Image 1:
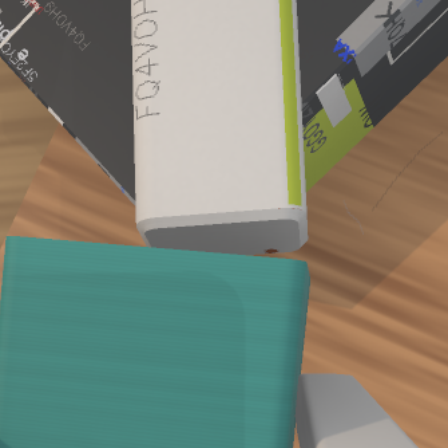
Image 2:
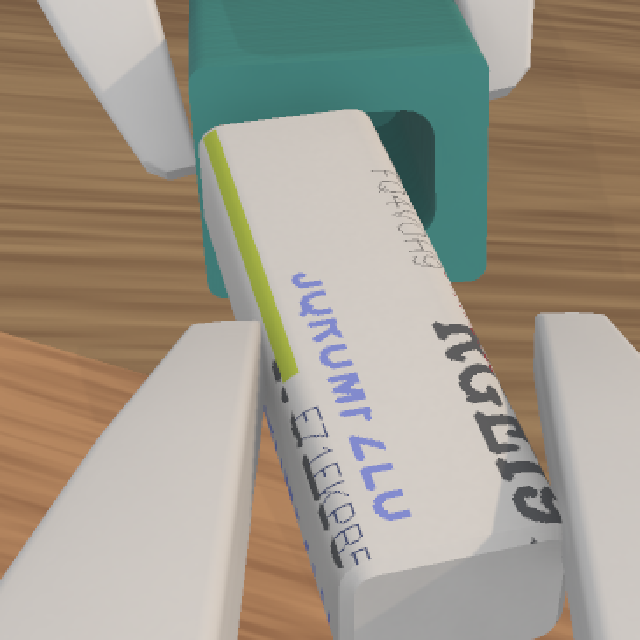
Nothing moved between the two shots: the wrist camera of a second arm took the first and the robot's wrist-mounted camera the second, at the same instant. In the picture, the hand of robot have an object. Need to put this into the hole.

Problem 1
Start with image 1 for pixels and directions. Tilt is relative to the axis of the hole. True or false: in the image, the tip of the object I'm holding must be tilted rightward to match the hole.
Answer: False
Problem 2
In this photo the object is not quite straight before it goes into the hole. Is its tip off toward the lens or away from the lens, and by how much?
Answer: Toward the lens, 12°
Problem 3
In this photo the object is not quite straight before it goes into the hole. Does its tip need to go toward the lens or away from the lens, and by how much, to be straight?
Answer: Away from the lens, 12°
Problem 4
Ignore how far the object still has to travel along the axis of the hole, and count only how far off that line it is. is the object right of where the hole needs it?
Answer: yes
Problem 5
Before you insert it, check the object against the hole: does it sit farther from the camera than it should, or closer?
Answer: Closer
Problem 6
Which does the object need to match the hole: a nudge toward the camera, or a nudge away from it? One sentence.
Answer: It needs a nudge away from the camera.
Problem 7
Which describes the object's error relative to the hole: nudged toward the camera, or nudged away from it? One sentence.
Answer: It's nudged toward the camera.
